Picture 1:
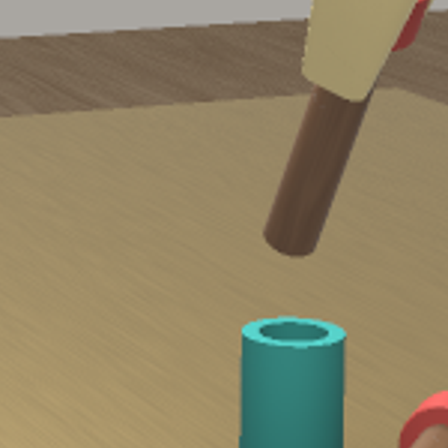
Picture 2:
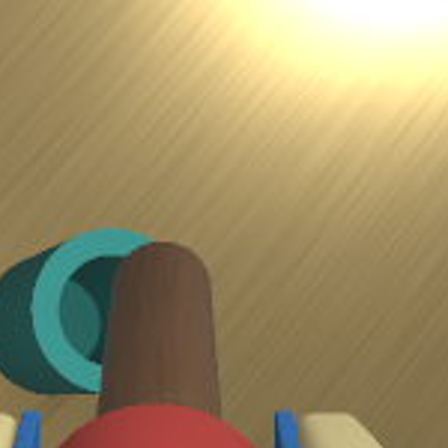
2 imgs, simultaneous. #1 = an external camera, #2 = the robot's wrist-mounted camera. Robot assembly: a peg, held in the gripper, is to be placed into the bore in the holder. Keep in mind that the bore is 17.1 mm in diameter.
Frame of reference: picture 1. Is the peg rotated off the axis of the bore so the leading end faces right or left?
left
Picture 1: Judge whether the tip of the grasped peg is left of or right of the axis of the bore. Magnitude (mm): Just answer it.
1 mm left
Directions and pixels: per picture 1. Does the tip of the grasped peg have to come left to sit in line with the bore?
no
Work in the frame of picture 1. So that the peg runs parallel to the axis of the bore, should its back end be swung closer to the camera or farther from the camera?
farther
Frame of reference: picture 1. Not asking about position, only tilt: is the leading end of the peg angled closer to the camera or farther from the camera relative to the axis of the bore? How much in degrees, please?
25 degrees farther
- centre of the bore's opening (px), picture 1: (293, 331)
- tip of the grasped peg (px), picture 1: (289, 238)
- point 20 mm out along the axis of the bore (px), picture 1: (295, 251)
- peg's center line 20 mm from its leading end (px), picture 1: (312, 175)
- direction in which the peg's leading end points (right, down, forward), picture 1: [-0.19, 0.78, 0.59]
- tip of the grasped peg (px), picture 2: (162, 288)
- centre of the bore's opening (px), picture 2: (113, 310)
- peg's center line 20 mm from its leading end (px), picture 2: (160, 339)
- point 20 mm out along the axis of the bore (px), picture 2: (152, 302)
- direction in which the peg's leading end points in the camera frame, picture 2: [0.00, -0.35, 0.94]
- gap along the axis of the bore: 23 mm
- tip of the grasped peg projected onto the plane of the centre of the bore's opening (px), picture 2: (115, 299)
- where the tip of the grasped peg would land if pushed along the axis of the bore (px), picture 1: (287, 330)
